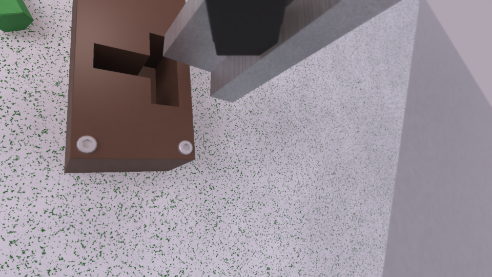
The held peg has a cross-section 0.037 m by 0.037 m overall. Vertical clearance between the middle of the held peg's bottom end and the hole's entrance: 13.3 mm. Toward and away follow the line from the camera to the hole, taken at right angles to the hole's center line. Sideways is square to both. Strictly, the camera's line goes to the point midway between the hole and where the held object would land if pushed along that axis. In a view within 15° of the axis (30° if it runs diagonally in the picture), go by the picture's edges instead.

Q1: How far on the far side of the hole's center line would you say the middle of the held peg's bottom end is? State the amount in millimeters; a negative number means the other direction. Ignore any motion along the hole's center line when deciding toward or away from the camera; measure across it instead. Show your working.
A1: Tip at (200, 59), hole at (139, 64)
Gap along the axis ≈ 13.3 mm
Pushed straight in, it lands at (188, 71)
Its miss has a component of 25.0 px farther from the camera
Scale that way ≈ 1.65 px/mm
Offset = 25.0 / 1.65 = 15.2 mm
Answer: +15.2
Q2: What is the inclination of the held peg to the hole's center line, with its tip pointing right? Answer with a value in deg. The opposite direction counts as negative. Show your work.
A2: Tip at (200, 59)
10 mm back along its center line: (209, 50)
If it were straight, that would be at (209, 49)
The difference has a component of 0.3 px right
At about 2.26 px/mm, that's 0.3 / 2.26 = 0.1 mm
Its back end leans asin(0.1 / 10) = 1° that way, so its tip points left
Answer: -1
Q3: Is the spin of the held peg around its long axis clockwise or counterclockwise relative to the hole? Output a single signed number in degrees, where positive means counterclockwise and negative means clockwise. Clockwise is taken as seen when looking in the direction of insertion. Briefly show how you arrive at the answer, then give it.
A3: Across its tip, its midline runs from (165, 47) to (229, 70)
Matched to the hole, that would run from (165, 51) to (229, 67)
So it's rolled about 6° clockwise
Answer: -6
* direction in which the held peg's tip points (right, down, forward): [-0.58, 0.22, 0.78]
